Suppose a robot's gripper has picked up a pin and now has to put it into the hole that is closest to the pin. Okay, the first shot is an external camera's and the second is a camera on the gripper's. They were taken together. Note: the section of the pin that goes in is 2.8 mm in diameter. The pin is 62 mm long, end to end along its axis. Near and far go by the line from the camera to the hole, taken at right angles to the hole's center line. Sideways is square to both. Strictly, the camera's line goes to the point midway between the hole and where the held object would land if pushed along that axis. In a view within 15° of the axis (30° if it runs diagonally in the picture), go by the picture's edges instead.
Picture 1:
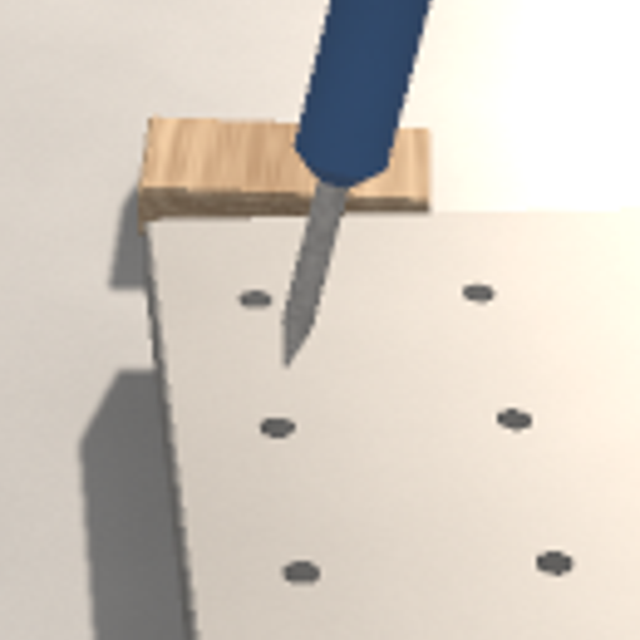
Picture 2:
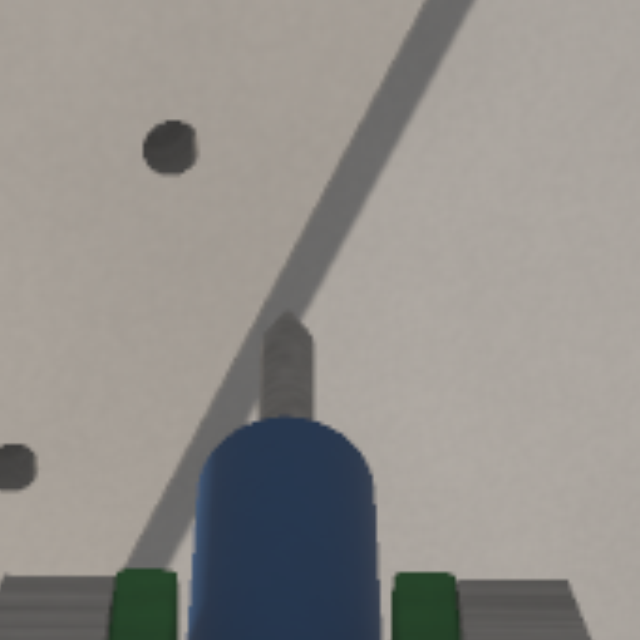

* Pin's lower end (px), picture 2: [287, 313]
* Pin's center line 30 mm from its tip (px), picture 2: [284, 598]
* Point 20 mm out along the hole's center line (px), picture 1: [308, 388]
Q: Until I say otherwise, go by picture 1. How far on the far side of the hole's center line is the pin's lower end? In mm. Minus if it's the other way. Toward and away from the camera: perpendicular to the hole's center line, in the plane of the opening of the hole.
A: -0.8
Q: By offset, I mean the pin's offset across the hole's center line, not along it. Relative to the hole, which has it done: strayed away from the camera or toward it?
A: toward
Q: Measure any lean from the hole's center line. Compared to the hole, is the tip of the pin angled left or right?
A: Left.
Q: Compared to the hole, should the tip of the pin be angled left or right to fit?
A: Right.
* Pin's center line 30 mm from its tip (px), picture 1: [366, 55]
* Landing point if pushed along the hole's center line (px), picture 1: [279, 577]
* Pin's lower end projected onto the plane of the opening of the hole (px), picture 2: [205, 152]
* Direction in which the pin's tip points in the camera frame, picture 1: [-0.22, 0.91, 0.36]
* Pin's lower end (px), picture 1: [286, 365]
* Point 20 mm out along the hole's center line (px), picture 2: [238, 287]
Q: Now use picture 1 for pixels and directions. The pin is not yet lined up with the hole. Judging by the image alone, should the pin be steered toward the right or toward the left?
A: Toward the right
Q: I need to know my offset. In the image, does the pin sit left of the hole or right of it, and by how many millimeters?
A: Left of it, 2.0 mm
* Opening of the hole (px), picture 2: [171, 148]
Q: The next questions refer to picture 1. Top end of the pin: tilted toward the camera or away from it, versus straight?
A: Away
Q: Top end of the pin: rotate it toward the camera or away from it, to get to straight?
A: Toward
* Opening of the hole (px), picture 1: [301, 572]
